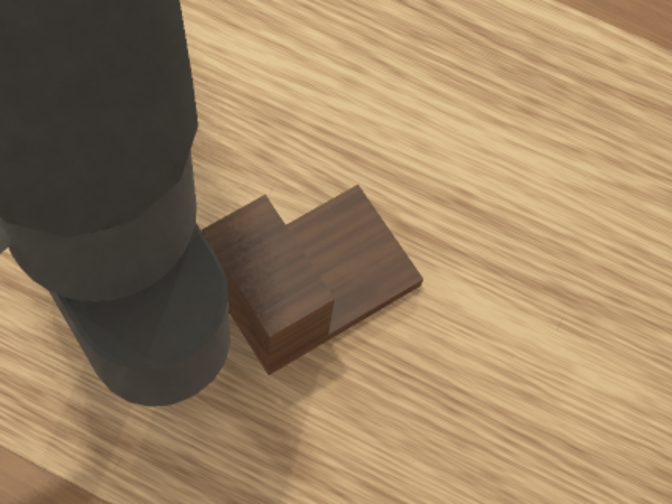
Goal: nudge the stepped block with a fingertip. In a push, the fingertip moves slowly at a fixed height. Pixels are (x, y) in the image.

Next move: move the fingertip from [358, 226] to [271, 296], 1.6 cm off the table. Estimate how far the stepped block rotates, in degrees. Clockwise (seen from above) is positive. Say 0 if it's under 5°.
0
